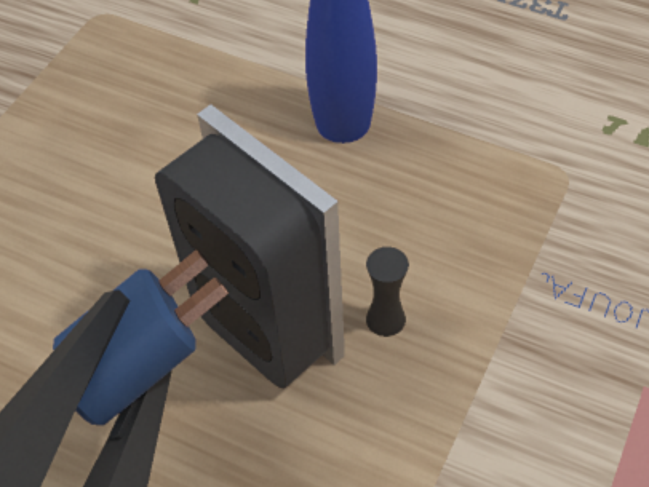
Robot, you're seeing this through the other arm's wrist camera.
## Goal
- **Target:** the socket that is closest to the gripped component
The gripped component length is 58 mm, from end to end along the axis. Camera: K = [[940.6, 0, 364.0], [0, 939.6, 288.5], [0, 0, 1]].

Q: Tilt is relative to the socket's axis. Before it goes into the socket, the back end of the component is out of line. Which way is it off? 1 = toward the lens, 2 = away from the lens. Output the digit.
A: 2
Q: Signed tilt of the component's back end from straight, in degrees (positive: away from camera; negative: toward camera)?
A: +20.3°
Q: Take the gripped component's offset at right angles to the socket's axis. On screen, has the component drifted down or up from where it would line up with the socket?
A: Down
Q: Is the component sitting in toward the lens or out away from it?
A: in
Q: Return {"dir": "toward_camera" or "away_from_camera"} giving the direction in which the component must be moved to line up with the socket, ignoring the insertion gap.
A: {"dir": "away_from_camera"}
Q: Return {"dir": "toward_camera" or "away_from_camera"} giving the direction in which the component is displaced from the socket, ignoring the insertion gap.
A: {"dir": "toward_camera"}
